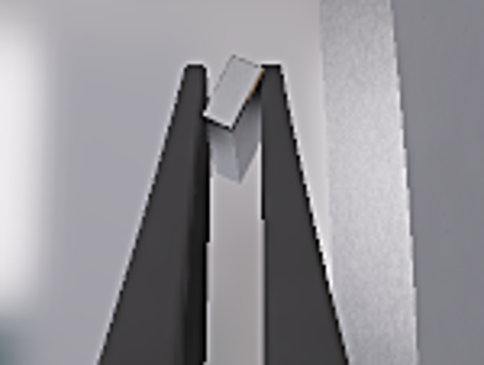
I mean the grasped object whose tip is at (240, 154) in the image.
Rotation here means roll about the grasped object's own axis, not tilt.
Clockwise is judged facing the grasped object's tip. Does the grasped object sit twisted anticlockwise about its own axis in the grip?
yes
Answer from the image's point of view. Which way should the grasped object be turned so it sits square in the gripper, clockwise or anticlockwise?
anticlockwise
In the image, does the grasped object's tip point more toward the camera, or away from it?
away
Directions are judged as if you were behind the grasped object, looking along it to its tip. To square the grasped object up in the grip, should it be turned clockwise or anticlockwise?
anticlockwise
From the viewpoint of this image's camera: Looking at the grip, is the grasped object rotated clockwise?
yes
